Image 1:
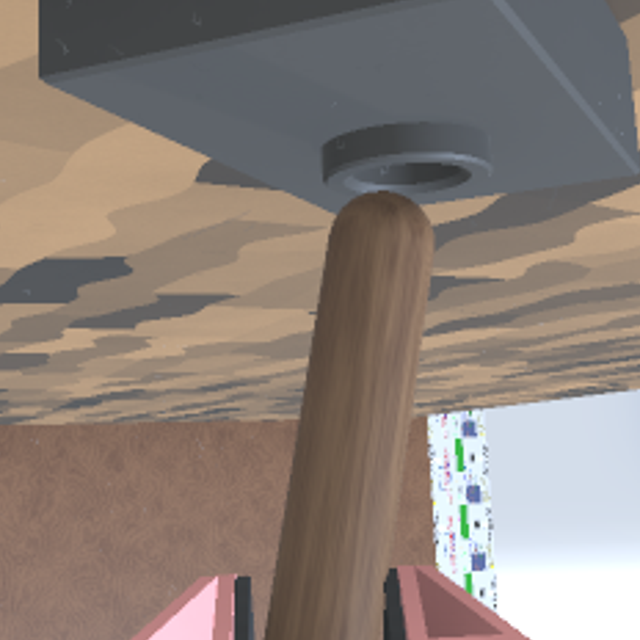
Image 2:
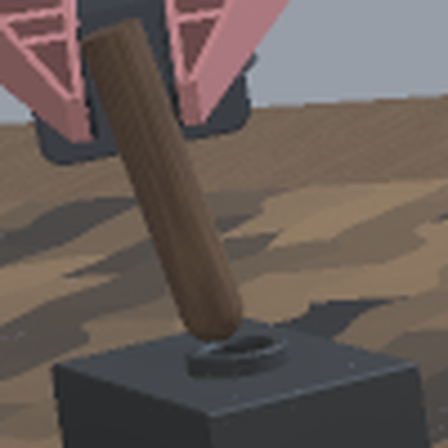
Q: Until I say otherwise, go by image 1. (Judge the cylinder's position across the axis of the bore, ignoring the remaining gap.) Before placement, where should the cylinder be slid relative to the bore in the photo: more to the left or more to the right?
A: It should be slid more to the right.

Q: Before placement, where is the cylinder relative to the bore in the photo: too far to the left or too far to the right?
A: It's too far to the left.

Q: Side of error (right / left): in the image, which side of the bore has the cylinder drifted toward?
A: Left

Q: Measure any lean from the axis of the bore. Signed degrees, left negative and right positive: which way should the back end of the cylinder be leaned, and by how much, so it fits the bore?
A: +12°
